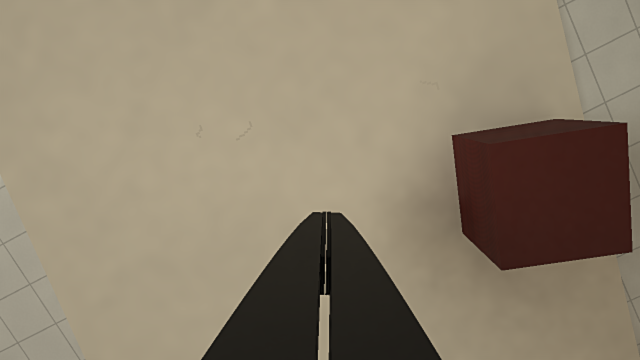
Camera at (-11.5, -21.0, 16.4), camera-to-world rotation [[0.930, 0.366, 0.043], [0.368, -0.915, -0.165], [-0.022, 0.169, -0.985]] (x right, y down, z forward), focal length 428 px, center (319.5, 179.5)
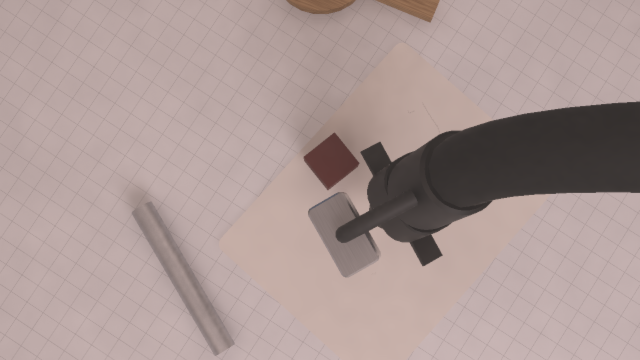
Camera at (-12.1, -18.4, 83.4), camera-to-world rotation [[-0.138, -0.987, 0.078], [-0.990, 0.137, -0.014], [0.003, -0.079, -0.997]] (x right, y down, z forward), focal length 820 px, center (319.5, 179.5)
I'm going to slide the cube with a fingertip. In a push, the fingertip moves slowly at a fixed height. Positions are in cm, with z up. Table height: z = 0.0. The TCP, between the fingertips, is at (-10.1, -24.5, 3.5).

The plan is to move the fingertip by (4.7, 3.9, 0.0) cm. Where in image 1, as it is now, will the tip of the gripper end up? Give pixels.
(519, 171)

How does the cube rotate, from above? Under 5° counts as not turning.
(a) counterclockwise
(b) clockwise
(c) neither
b
